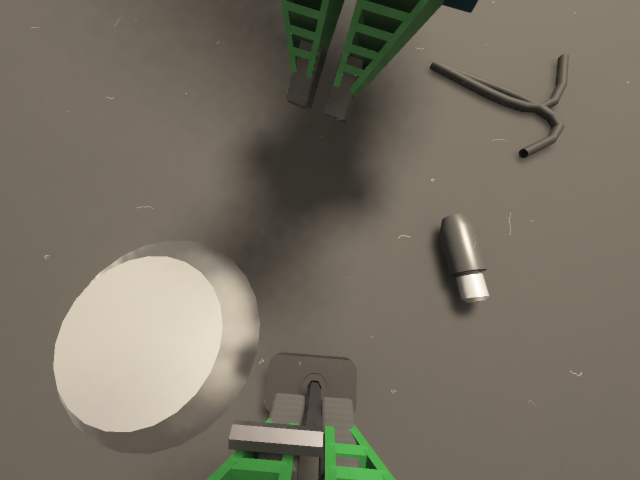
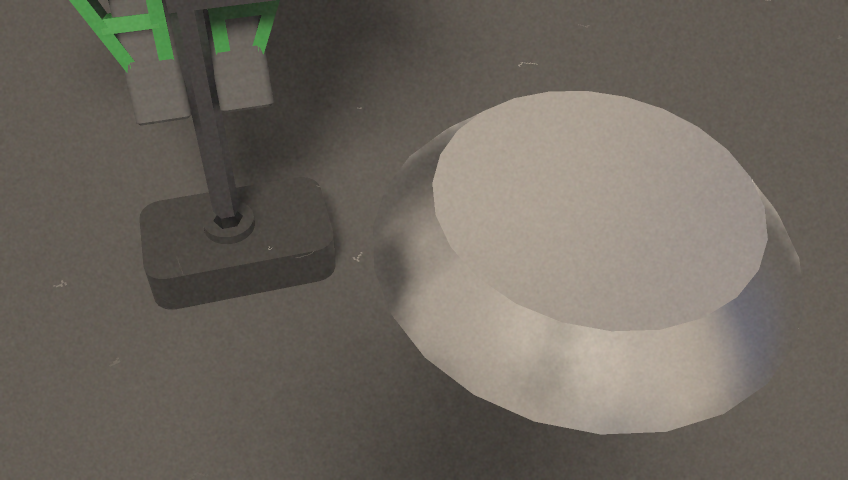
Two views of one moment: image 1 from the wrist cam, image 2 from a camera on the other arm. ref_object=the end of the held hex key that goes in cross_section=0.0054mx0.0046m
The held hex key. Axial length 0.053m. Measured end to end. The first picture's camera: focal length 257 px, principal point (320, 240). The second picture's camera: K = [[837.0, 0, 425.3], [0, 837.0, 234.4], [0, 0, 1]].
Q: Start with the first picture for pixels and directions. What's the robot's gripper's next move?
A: It's lined up and straight, so slide it straight in.
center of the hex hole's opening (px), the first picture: (314, 387)
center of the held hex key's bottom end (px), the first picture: (314, 388)
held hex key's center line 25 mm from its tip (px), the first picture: (312, 406)
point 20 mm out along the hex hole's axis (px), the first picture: (313, 401)
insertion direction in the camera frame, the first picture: [0.00, 0.32, 0.95]
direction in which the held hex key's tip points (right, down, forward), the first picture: [0.00, 0.32, 0.95]
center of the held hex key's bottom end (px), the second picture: (226, 210)
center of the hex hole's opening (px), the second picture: (228, 218)
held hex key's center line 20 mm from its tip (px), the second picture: (211, 137)
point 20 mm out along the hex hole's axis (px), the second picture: (213, 146)
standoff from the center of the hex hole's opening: 2.7 mm
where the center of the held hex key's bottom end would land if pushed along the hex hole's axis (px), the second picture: (228, 219)
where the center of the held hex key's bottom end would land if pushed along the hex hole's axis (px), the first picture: (314, 387)
